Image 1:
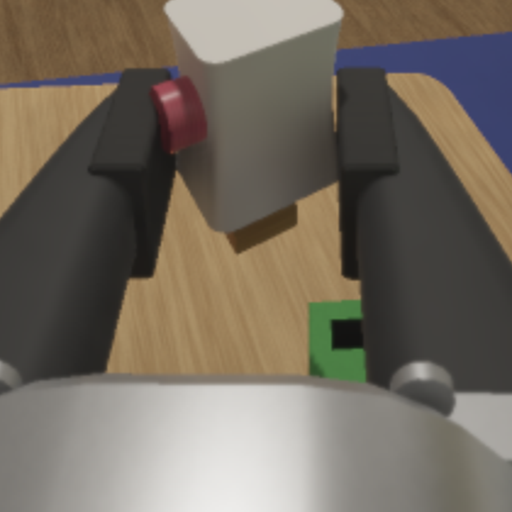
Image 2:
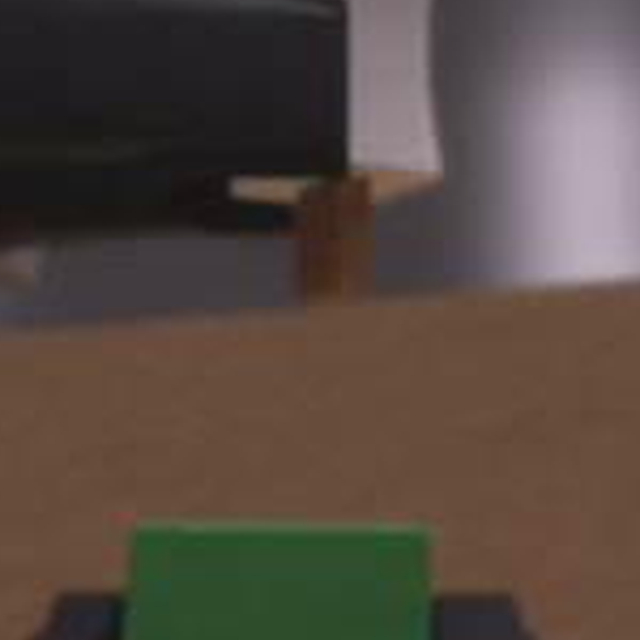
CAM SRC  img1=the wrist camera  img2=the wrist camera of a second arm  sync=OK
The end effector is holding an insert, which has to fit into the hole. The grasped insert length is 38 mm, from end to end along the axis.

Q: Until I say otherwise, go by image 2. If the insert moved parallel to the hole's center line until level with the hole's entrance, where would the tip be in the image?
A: [329, 546]
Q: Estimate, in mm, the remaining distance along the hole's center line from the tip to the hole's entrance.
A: 24.4 mm
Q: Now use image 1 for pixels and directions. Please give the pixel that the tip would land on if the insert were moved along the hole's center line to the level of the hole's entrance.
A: [279, 355]
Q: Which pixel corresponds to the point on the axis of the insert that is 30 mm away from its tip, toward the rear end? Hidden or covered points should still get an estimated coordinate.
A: [254, 59]
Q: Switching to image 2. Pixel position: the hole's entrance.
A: [354, 537]
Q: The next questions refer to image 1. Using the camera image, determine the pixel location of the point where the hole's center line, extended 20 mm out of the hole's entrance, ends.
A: [356, 232]
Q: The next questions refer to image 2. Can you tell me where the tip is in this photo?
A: [331, 296]
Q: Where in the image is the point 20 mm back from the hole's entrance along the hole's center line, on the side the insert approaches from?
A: [354, 309]
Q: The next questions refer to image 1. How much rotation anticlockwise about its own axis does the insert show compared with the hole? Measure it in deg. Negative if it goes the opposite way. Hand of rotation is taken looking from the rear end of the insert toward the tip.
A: 31
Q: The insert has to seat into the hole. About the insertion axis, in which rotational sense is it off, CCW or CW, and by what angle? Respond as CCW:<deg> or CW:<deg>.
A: CCW:31
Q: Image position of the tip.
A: [261, 232]
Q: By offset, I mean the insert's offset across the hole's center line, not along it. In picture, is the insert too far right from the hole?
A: No
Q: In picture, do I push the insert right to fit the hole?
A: Yes
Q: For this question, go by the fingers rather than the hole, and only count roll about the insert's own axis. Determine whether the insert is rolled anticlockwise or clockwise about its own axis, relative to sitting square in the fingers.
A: anticlockwise
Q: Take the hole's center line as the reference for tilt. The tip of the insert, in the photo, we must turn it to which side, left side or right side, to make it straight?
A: right
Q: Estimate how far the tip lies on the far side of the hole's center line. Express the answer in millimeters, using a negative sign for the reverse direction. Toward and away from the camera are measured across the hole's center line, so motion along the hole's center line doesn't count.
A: -1.3
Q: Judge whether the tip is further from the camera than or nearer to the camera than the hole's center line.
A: nearer
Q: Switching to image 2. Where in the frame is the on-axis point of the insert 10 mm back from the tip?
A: [332, 201]
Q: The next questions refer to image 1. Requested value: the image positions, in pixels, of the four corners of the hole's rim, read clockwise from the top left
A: [330, 319], [402, 315], [405, 345], [331, 350]
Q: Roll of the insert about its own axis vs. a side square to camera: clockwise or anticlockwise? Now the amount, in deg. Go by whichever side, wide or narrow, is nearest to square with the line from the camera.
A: anticlockwise, 25 deg
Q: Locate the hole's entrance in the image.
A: [367, 332]
